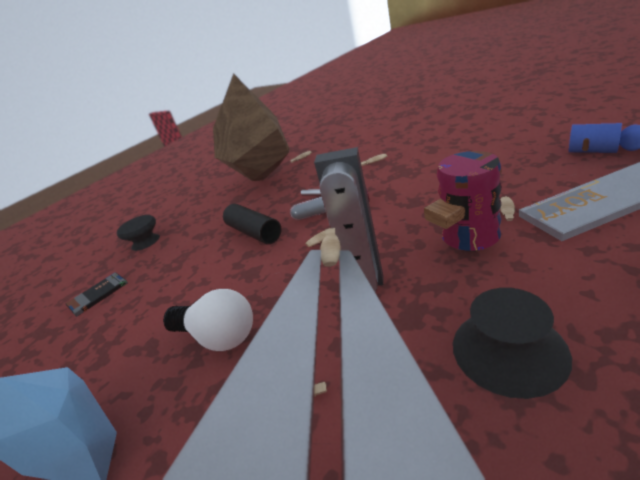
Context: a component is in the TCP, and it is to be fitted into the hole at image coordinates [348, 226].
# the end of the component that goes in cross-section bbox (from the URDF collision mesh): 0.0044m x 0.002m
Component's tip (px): [330, 230]
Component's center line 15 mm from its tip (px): [330, 248]
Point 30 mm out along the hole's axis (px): [344, 266]
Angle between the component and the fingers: 0°
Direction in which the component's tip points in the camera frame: [0.02, -0.52, 0.85]
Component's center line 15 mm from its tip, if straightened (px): [327, 250]
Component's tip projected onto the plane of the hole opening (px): [332, 222]
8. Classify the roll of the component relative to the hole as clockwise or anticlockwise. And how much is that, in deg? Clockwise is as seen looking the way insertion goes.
Unclear from this view: probably between 18° clockwise and 12° anticlockwise. A closer look or another angle would help.
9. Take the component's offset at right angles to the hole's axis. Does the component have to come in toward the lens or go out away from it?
out
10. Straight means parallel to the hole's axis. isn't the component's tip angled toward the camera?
no
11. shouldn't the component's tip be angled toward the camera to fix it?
yes
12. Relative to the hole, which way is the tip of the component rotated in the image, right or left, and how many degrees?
Left, 5 degrees
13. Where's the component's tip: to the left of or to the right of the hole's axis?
Left
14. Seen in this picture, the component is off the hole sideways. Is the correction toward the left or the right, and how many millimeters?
Toward the right, 8.0 mm
